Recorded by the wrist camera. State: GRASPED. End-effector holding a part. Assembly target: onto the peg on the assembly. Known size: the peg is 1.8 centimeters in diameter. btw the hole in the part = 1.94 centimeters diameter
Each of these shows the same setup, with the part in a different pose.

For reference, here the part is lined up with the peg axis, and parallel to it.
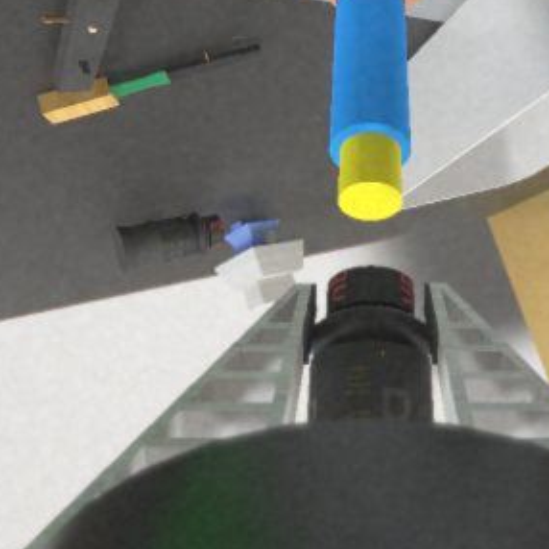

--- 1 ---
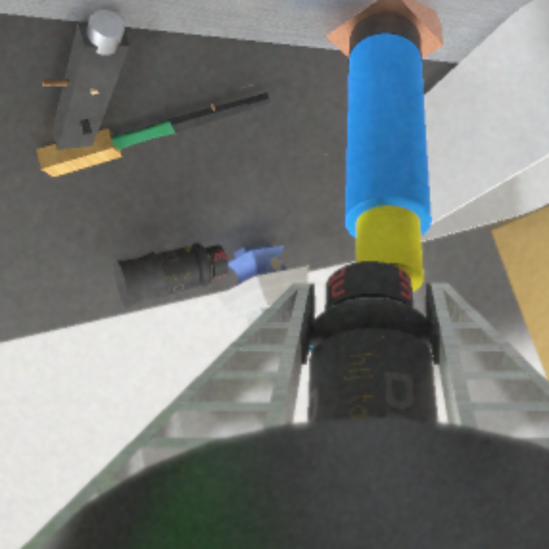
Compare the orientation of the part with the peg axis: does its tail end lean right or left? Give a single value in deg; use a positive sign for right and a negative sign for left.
1.6
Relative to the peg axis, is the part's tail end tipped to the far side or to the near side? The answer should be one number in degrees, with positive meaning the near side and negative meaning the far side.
6.5
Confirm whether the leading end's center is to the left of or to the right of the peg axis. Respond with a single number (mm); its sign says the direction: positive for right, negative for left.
-5.4
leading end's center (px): [368, 286]
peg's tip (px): [389, 280]
